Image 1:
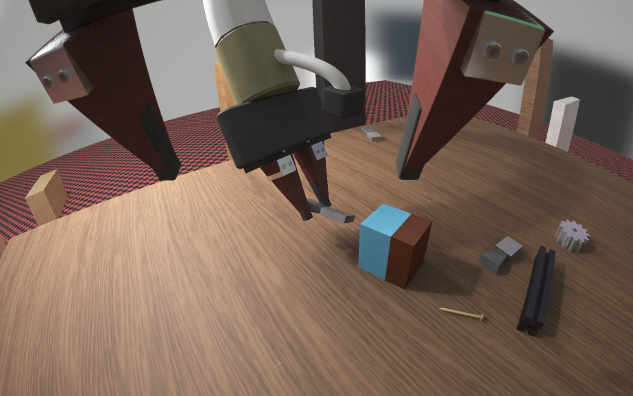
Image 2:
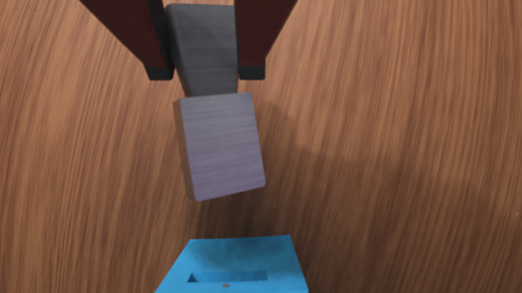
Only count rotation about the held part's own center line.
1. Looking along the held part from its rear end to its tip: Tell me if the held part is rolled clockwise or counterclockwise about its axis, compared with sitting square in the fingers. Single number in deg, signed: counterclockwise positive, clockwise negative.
30
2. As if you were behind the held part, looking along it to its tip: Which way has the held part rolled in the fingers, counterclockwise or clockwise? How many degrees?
30° counterclockwise
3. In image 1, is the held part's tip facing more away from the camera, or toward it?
toward
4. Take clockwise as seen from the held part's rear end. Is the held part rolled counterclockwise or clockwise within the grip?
counterclockwise
